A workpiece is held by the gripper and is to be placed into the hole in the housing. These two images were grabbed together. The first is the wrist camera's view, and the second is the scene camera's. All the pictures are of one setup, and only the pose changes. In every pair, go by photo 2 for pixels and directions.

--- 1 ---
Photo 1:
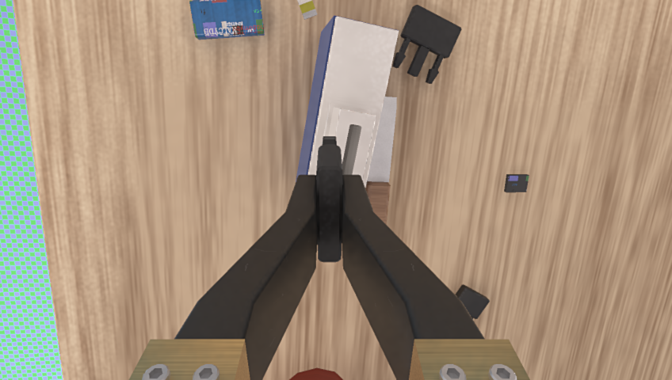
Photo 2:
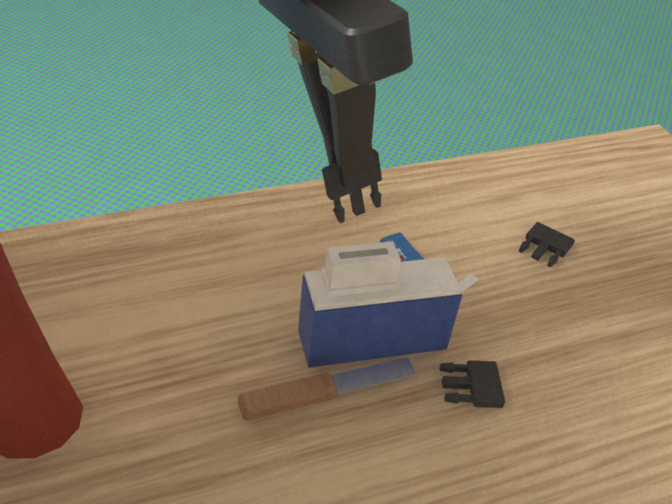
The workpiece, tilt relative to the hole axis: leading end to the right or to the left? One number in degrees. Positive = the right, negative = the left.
14

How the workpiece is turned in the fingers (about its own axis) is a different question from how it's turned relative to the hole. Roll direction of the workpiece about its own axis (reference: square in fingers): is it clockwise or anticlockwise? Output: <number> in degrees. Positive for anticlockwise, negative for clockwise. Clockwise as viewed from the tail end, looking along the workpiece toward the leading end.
0

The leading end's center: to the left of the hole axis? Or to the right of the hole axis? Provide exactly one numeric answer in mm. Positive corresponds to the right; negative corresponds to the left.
-8

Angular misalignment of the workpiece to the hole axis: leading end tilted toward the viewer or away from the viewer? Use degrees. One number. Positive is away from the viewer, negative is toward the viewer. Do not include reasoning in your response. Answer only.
-1

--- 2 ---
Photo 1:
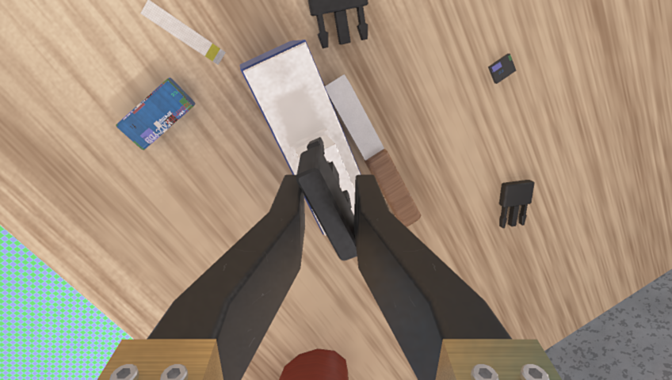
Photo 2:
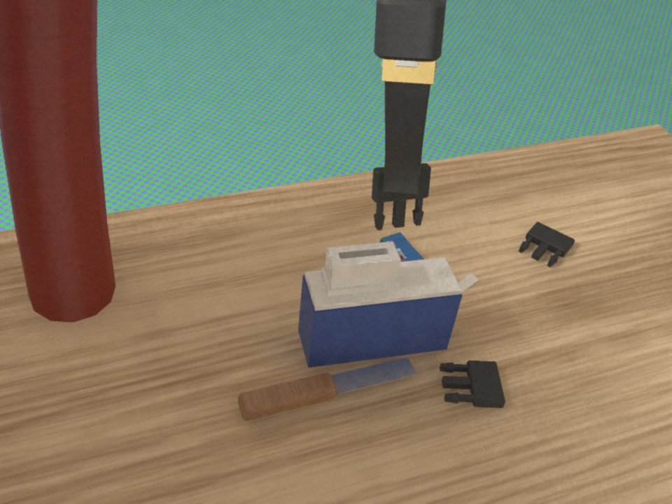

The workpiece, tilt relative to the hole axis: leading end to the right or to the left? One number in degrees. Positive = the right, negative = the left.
5

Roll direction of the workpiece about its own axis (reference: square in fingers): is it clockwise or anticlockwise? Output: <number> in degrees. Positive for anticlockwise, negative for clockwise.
25

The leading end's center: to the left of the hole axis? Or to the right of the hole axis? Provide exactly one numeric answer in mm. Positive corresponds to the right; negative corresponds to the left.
21

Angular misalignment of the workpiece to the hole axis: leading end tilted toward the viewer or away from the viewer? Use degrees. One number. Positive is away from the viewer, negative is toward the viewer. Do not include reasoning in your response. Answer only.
-13

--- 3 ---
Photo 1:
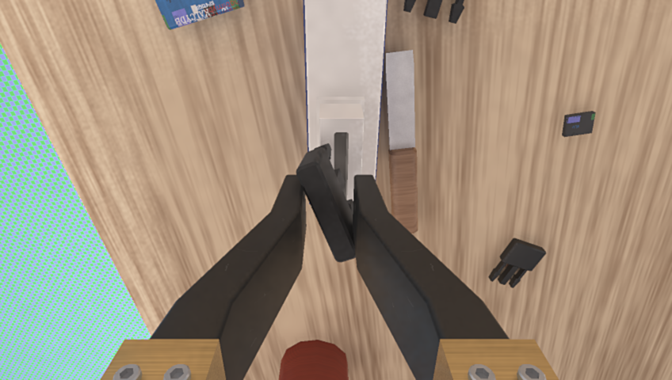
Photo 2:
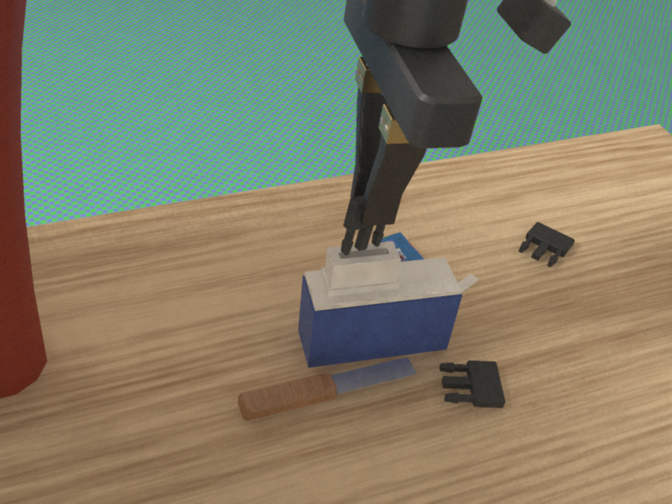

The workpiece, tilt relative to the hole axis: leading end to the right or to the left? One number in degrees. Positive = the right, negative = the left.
-6

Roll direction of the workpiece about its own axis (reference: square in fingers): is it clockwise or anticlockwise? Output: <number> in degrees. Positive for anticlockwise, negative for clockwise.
22

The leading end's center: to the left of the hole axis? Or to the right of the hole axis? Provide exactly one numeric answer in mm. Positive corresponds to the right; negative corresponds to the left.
-3

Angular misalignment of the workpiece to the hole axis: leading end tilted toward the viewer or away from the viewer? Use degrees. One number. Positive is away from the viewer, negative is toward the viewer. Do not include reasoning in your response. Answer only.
-8
